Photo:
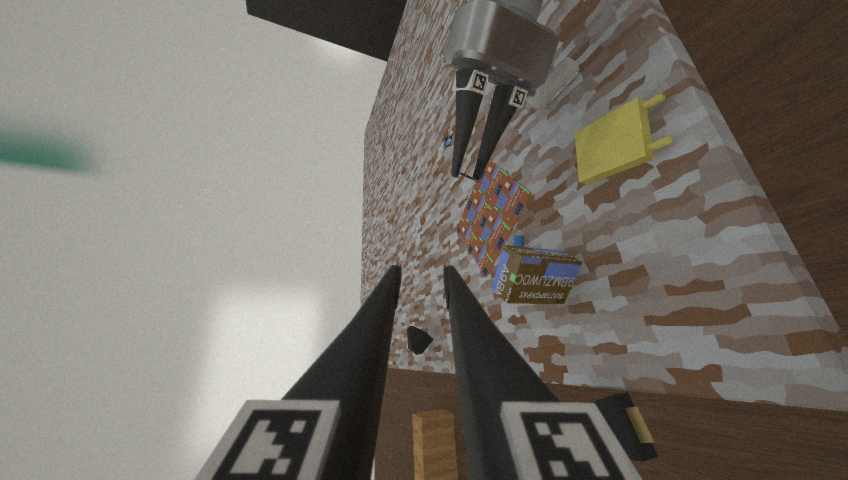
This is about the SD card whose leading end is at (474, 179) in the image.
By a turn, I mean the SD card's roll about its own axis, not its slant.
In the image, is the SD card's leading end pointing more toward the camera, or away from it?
toward
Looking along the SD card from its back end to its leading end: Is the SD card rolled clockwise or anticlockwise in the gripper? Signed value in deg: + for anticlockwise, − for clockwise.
11
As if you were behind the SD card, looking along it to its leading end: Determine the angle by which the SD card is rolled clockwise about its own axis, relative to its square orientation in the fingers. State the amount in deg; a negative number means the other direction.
-11
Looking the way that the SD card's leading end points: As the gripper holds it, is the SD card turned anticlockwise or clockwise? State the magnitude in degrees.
anticlockwise, 11 degrees
